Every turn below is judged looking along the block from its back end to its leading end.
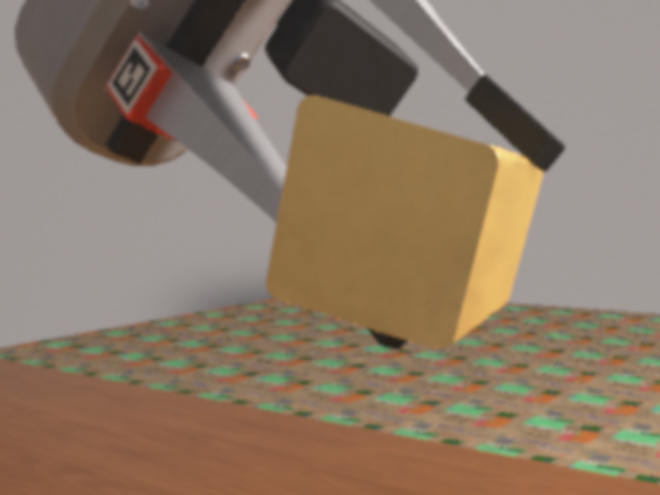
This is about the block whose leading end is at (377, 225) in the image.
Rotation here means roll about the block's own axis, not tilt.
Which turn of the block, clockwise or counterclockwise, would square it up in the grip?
counterclockwise
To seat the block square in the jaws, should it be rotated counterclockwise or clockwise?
counterclockwise
